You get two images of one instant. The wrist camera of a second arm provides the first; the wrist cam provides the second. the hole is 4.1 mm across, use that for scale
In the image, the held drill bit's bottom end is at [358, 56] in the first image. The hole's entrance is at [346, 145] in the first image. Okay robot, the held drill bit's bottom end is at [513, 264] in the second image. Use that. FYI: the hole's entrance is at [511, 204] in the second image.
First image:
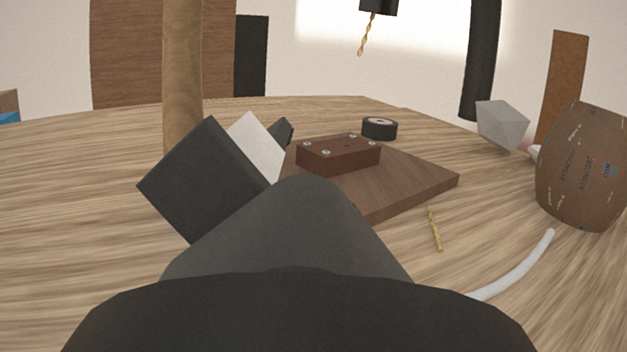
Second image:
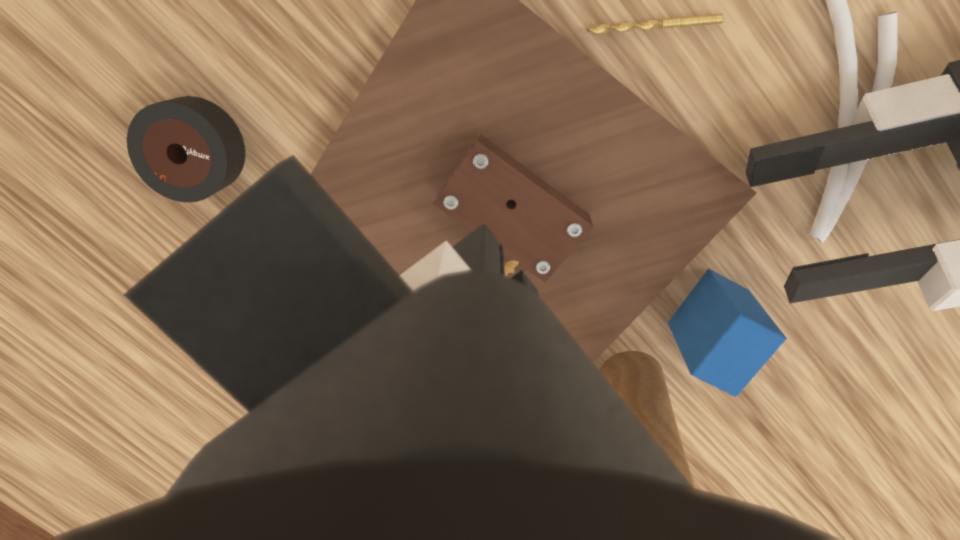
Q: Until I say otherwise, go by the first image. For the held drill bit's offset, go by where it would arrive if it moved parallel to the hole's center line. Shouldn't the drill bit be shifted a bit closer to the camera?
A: No
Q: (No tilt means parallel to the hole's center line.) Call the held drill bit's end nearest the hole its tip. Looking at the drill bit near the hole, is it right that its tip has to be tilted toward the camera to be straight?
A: No
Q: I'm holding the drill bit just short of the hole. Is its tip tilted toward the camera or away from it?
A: Toward the camera.
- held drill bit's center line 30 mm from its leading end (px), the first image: [372, 17]
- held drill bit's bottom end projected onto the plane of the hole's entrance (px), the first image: [349, 147]
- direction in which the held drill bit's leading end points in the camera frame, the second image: [0.25, -0.20, 0.95]
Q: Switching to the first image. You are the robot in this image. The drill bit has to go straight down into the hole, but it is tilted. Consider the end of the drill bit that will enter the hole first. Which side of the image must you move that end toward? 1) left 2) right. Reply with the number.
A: 2
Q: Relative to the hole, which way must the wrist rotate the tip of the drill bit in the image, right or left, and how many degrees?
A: Right, 13 degrees
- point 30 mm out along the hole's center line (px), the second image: [508, 229]
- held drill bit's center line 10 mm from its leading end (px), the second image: [505, 270]
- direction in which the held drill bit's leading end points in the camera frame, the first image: [-0.32, 0.91, 0.25]
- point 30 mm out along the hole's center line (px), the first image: [351, 106]
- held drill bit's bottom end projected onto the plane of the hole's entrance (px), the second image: [517, 199]
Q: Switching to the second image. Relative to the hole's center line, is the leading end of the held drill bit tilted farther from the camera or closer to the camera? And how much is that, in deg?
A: farther, 12°
